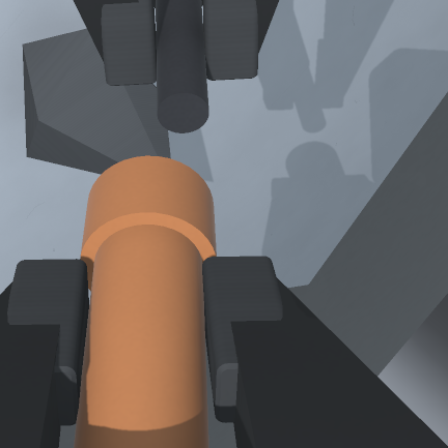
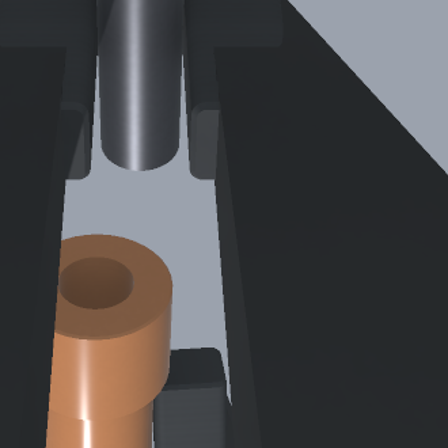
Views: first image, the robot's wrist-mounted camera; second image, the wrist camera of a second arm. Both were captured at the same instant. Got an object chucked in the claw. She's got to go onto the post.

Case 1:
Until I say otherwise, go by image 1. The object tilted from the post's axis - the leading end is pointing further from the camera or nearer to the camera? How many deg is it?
Further, 10°

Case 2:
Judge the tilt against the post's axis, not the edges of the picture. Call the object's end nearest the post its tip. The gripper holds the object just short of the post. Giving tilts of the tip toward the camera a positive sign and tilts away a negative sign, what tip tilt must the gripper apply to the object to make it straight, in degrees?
+10°

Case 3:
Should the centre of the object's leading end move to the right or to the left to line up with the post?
Right

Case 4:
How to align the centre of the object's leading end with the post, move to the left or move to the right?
Right

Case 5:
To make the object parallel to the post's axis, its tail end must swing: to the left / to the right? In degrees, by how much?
Right, 1°

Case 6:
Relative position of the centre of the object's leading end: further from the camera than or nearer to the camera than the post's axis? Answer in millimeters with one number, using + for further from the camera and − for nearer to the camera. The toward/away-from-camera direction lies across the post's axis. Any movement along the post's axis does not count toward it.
-1.5
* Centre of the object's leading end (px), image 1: (150, 208)
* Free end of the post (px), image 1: (183, 113)
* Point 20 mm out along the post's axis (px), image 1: (186, 194)
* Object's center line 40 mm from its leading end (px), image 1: (143, 399)
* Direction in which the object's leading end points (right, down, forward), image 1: [0.02, -0.69, 0.72]
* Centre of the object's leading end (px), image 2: (96, 282)
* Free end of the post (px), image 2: (140, 142)
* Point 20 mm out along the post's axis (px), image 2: (140, 251)
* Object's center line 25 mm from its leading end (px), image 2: (96, 415)
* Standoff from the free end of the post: 24.3 mm
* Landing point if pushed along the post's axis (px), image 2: (90, 152)
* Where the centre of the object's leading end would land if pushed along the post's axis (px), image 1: (150, 107)

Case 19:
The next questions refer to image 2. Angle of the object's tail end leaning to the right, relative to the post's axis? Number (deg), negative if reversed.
-1
